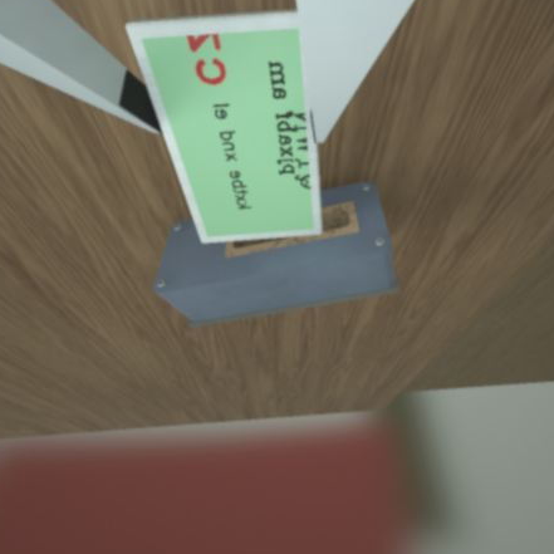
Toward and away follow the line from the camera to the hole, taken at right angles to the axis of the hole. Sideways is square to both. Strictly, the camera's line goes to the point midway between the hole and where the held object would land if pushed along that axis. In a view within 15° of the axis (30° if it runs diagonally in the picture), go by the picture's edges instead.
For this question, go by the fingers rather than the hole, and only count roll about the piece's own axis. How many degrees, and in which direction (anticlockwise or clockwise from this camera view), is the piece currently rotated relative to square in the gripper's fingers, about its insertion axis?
7°, anticlockwise

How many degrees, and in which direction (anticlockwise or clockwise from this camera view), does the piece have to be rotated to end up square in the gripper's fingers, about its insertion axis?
7°, clockwise

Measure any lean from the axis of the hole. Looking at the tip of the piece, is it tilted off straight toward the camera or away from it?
Toward

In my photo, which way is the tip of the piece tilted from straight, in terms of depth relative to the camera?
Toward the camera

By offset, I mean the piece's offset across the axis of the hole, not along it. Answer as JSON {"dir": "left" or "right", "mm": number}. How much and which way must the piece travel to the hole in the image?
{"dir": "right", "mm": 14}

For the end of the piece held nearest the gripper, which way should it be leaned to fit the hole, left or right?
left

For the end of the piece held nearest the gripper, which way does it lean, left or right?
right
